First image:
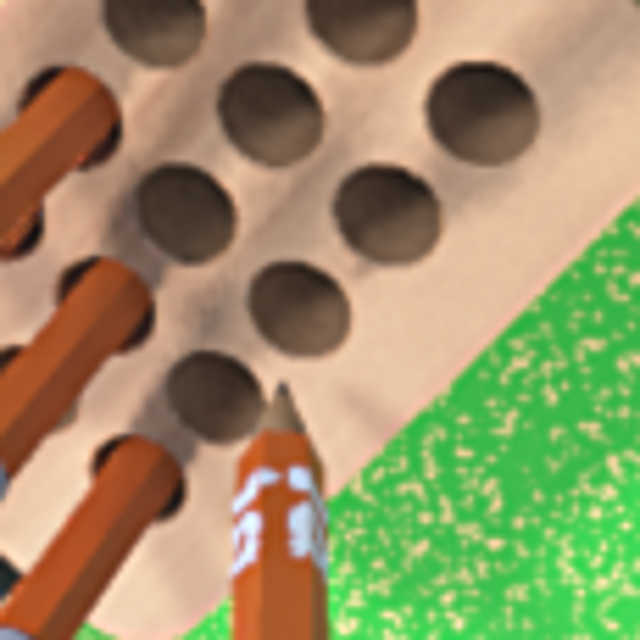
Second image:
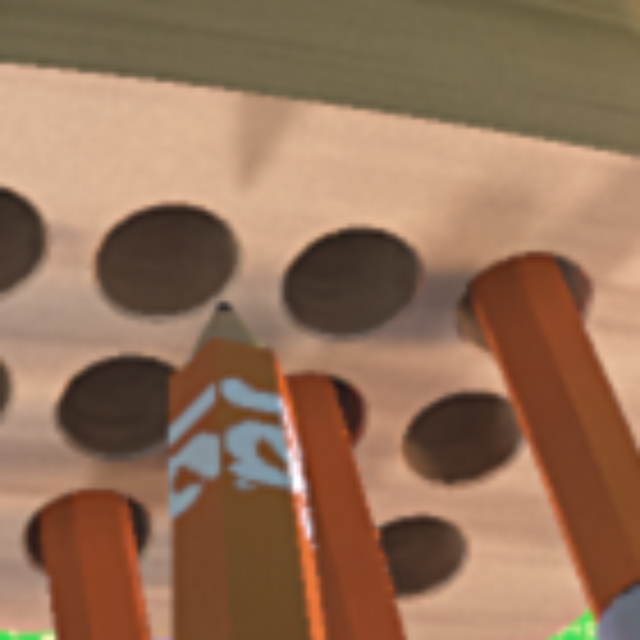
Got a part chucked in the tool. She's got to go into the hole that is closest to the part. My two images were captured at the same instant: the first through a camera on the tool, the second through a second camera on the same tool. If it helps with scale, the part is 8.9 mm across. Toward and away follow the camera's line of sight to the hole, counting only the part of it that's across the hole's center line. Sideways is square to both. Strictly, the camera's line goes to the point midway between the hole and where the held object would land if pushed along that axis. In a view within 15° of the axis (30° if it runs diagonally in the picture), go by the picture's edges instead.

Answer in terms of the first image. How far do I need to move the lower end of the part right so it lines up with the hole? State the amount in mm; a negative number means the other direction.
-2.7

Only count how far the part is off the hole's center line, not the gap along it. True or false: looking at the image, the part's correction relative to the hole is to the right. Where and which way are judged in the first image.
False

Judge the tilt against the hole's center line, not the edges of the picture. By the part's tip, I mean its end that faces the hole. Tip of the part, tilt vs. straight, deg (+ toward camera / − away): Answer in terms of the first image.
-9°

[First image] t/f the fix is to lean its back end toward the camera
false

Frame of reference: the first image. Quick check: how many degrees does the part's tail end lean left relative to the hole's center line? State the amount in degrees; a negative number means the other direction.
-15

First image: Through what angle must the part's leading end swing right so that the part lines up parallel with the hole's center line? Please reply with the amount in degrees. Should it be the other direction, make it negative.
+15

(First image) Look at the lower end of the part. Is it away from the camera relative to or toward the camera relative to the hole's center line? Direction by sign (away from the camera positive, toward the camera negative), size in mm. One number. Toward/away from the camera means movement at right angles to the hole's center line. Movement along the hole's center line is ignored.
+2.9

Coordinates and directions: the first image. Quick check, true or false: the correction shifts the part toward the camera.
True
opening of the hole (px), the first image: (298, 311)
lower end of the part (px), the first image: (281, 384)
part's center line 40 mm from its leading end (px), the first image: (280, 609)
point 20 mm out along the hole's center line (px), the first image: (238, 403)
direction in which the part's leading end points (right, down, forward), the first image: [0.02, -0.38, 0.93]
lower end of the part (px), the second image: (223, 306)
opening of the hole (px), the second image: (167, 264)
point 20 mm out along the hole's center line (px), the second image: (204, 427)
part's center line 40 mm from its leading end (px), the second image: (244, 570)
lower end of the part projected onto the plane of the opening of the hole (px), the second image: (205, 236)
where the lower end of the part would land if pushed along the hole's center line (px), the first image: (307, 343)

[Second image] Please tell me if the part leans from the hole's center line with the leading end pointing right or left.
right

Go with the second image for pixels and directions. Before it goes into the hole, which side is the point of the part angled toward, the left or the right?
It's angled toward the right.
